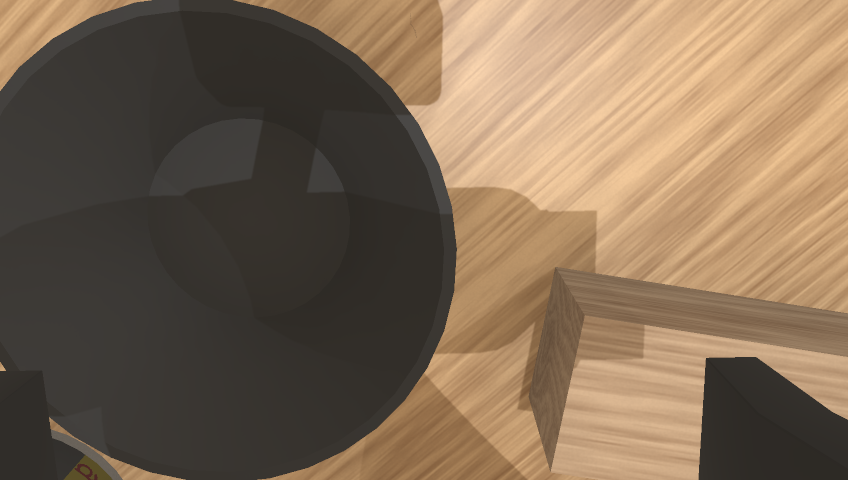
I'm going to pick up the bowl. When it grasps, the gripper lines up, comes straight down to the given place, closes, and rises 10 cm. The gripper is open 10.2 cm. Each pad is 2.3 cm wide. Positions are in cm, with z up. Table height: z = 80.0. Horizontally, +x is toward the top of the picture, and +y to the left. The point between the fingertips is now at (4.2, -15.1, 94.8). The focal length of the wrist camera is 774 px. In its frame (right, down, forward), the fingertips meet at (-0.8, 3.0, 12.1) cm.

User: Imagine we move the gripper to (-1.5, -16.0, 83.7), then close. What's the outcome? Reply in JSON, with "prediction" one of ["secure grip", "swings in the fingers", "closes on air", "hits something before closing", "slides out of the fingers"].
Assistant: {"prediction": "hits something before closing"}

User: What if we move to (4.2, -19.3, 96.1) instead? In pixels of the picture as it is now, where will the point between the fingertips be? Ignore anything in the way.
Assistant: (670, 478)
